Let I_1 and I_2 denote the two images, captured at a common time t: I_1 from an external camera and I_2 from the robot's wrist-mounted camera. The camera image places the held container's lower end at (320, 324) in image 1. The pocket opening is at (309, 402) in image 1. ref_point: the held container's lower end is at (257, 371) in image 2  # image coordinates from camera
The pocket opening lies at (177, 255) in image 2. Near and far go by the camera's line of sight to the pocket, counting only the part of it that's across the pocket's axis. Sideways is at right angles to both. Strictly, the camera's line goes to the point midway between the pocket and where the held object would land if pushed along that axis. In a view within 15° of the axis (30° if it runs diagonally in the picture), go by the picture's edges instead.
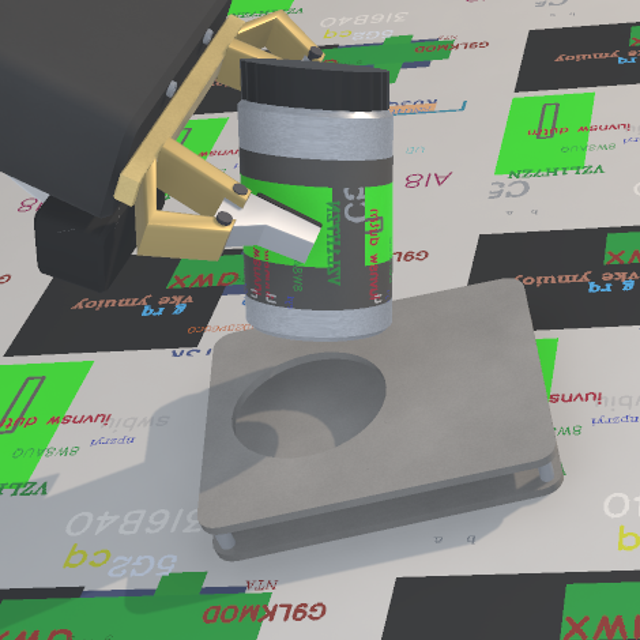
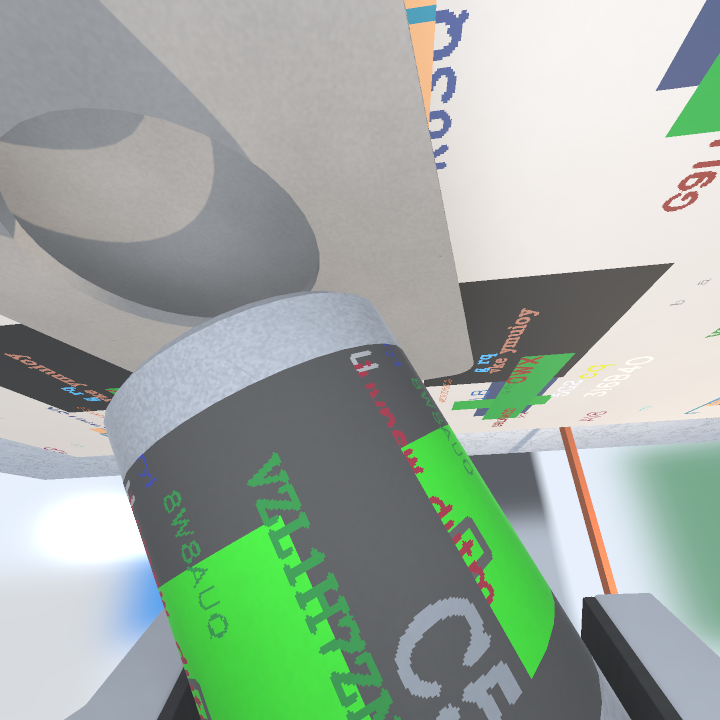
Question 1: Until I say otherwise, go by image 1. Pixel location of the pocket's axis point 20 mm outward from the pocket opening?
(291, 360)
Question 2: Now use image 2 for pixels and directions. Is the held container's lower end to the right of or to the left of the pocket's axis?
right
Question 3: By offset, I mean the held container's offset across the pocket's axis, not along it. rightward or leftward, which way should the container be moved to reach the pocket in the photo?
leftward
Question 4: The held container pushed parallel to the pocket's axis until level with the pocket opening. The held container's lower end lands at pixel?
(266, 272)
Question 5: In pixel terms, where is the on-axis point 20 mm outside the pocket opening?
(157, 344)
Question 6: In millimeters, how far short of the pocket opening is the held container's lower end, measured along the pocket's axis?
23.0 mm
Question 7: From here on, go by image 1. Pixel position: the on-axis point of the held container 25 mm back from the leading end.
(319, 254)
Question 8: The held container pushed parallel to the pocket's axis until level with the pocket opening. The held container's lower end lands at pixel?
(339, 373)
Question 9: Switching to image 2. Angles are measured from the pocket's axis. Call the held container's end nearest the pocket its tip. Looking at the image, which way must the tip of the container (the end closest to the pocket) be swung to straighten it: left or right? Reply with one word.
right
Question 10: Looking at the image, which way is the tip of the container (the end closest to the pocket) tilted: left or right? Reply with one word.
left
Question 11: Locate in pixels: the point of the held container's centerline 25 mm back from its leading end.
(317, 495)
